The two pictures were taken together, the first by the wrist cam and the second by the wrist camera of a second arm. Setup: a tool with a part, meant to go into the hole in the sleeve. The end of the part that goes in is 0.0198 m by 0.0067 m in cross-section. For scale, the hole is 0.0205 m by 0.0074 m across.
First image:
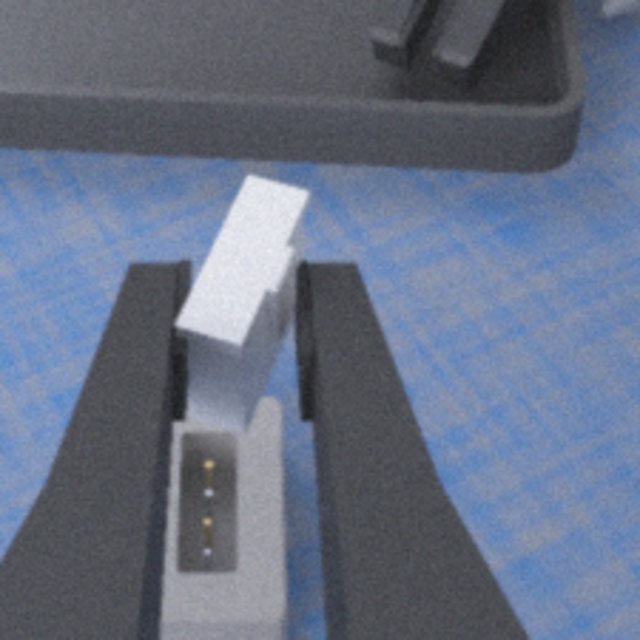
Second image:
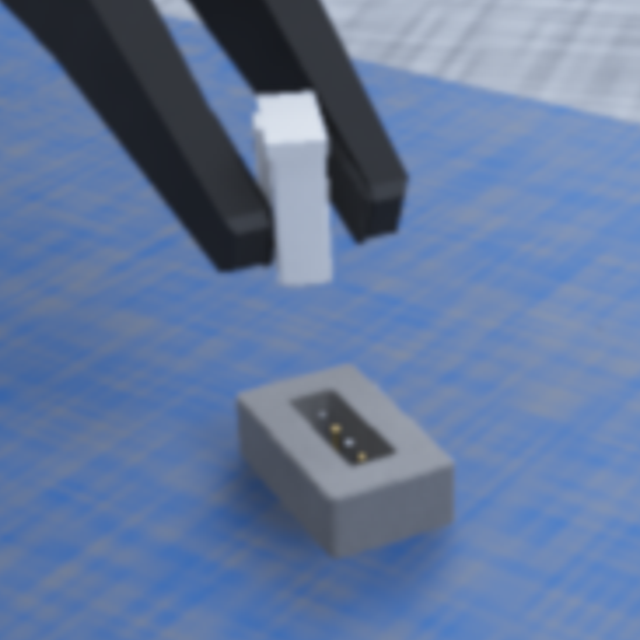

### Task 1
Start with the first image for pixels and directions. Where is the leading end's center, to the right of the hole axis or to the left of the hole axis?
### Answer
right

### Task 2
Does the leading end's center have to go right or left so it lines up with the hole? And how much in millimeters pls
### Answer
5.0 mm left

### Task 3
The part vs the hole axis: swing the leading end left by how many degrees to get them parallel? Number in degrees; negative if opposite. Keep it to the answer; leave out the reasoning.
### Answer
1

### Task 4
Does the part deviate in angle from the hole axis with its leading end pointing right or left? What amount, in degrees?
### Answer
1° right

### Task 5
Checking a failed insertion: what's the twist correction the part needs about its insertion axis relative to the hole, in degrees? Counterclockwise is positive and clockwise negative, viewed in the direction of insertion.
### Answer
21°

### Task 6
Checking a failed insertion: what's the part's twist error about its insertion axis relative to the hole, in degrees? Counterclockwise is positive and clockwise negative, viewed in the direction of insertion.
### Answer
-21°

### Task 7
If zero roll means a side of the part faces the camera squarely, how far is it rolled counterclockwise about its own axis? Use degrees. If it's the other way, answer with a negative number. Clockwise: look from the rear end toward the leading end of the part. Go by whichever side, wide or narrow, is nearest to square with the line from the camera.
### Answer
-22

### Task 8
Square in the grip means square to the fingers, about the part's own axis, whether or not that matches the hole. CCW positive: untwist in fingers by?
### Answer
+21°

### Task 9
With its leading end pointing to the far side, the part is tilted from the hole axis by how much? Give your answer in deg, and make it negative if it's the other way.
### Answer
6

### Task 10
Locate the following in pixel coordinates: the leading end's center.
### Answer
(248, 356)

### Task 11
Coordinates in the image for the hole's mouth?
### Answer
(208, 499)

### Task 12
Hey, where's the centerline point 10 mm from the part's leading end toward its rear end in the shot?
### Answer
(246, 304)

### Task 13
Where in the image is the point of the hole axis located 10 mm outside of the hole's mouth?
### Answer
(207, 450)

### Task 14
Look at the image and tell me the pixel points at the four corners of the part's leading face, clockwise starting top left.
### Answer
(251, 281), (304, 297), (245, 437), (189, 419)

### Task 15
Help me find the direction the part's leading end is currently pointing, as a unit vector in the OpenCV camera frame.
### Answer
[0.02, 0.74, 0.67]

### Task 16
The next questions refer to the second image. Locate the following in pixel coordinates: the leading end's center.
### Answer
(301, 259)

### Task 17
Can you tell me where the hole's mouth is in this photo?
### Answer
(341, 426)

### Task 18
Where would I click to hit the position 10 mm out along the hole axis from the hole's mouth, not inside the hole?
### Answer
(338, 363)

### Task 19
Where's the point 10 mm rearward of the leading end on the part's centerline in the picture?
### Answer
(295, 184)

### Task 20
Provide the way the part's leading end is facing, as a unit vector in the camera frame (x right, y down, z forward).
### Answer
[0.04, 0.88, 0.47]

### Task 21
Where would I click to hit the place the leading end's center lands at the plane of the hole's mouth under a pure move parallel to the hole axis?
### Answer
(310, 436)

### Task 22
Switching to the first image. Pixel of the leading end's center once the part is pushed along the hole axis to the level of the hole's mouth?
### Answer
(248, 497)

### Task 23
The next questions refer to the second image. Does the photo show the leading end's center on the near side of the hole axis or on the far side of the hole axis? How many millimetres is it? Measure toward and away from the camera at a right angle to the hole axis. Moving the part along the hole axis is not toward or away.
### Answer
2.4 mm to the near side

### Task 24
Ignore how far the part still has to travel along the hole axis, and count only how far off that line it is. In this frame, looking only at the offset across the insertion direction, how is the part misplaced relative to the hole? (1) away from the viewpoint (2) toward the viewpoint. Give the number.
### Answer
2
